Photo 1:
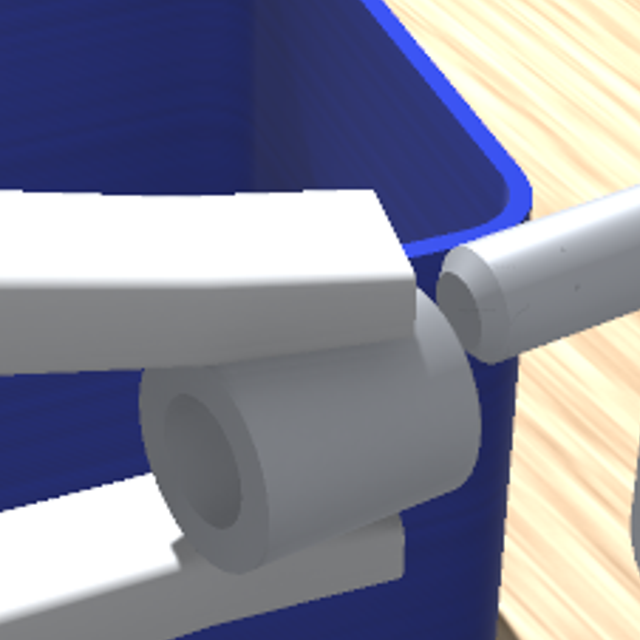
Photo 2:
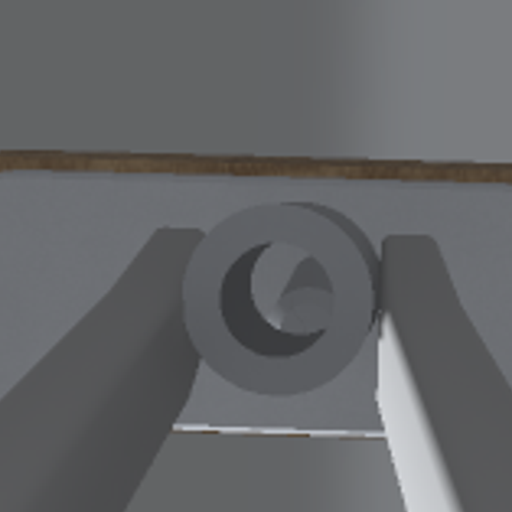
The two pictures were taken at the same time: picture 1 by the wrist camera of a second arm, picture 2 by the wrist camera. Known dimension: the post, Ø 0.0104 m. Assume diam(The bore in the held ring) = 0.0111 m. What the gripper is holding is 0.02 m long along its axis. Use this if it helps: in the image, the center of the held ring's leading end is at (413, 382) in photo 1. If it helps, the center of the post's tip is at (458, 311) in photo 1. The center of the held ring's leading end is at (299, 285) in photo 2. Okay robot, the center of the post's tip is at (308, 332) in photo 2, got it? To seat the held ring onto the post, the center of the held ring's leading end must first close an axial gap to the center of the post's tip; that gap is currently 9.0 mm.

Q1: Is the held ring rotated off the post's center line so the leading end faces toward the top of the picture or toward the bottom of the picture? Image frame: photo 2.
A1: Down
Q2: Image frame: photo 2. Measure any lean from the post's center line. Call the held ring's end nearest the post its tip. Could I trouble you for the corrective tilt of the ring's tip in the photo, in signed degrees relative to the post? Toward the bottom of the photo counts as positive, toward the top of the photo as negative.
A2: -3°
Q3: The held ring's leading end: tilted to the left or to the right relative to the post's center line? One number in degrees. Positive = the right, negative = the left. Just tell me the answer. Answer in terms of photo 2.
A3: 3
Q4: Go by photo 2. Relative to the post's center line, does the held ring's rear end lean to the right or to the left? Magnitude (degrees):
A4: Left, 3°
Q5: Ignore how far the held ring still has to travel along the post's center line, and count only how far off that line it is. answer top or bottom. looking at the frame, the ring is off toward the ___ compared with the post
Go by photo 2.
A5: top
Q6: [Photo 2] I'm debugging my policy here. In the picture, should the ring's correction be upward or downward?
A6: Downward
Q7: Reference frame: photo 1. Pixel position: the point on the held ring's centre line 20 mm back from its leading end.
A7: (207, 459)
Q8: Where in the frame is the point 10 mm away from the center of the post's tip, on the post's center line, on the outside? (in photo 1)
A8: (358, 347)
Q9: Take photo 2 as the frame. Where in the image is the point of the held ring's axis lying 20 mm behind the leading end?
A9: (277, 300)
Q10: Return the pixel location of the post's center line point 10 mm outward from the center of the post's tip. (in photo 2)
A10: (303, 347)
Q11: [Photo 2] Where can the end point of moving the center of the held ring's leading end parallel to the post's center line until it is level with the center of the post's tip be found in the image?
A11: (304, 275)
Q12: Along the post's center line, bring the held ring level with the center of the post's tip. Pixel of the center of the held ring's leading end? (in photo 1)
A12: (504, 349)
